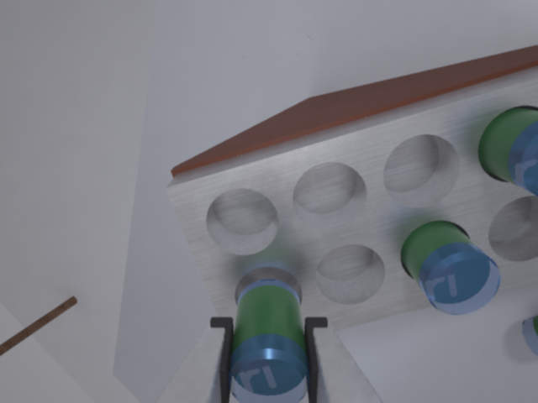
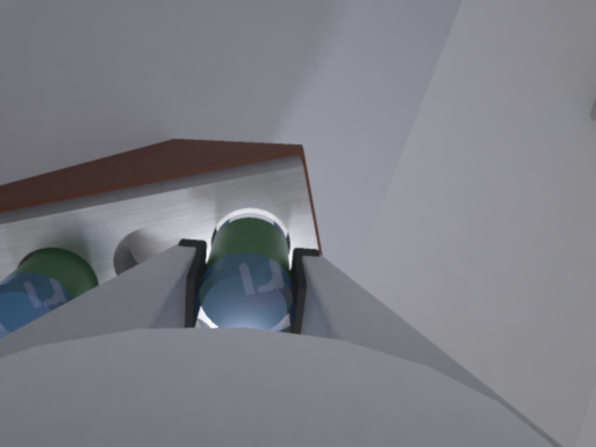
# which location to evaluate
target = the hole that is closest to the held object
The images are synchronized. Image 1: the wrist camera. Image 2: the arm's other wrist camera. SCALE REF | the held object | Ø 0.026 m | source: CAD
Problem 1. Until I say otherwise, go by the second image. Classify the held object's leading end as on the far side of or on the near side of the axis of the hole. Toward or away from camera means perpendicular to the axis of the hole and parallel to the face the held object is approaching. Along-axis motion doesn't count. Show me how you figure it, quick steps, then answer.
The second image: leading end at [250, 245], hole at [251, 245]
The first image: leading end at [268, 303], hole at [268, 296]
Let g be the gap along the axis, d the offset away from the second image's camera, and s the offset to the right in the second image
s ≈ -0.1 mm
In the second image it looks -0.2 mm out along the axis: 0.39 g + 0.92 d = -0.2
In the first image it looks 2.7 mm out along the axis: 0.55 g - 0.83 d = 2.7
Solving: g = 2.8 mm, d = -1.4 mm
So: Near side

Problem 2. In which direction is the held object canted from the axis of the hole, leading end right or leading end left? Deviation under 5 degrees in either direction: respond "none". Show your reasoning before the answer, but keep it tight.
Leading end at [250, 245]
30 mm back along its center line: [247, 285]
If it were straight, that would be at [247, 285]
The difference has a component of 0.3 px left
At about 3.45 px/mm, that's 0.3 / 3.45 = 0.1 mm
Its back end leans asin(0.1 / 30) = 0° that way
So: none

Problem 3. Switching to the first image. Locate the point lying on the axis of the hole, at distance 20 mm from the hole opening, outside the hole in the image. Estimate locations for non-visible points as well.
[268, 326]

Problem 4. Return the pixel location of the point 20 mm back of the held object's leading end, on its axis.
[268, 334]

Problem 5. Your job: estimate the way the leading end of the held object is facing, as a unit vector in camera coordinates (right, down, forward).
[0.00, -0.34, 0.94]

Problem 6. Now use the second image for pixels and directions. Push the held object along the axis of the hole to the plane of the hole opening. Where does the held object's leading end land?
[251, 242]

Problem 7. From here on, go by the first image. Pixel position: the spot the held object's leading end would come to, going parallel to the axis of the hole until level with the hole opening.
[268, 299]
